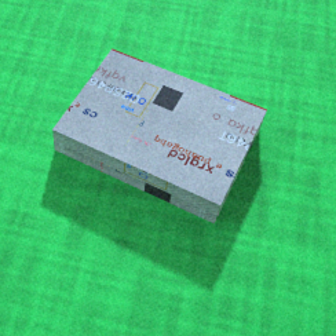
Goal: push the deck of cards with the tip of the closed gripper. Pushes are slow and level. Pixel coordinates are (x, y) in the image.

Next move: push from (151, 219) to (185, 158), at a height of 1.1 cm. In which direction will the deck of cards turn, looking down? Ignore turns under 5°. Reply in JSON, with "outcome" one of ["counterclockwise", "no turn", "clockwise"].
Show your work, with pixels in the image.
In the image, it goes mostly up.
The center of mass is at (159, 129).
The push's line passes right of the center of mass.
Pushing up, right of the center of mass, turns it counterclockwise.
Answer: {"outcome": "counterclockwise"}
